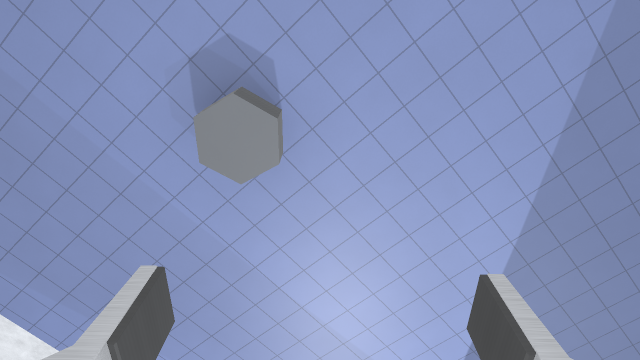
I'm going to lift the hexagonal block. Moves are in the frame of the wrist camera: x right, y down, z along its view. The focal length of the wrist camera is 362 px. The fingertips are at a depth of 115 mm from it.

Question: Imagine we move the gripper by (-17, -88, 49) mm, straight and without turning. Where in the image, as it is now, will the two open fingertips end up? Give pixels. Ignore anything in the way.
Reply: (176, 66) and (388, 71)

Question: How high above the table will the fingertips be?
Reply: 26 mm

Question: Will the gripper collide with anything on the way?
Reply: No

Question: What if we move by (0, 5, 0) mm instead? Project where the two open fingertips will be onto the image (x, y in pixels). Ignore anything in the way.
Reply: (170, 308) and (472, 316)

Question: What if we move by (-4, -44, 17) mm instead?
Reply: (177, 160) and (440, 166)

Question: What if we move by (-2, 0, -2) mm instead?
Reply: (161, 295) and (468, 302)
